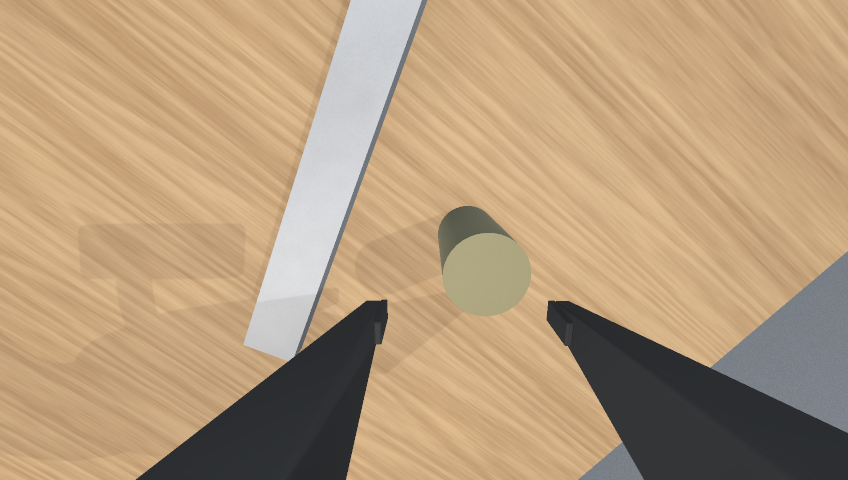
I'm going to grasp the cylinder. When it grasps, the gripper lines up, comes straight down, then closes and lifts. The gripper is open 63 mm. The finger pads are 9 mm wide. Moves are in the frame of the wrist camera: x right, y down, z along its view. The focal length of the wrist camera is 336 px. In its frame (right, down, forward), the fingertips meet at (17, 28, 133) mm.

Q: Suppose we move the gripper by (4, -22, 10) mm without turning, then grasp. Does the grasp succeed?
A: Yes.

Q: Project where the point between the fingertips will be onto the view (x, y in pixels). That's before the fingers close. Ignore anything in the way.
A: (474, 252)

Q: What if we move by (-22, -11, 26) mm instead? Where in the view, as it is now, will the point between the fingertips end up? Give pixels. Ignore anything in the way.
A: (414, 274)

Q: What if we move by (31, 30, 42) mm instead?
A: (516, 350)
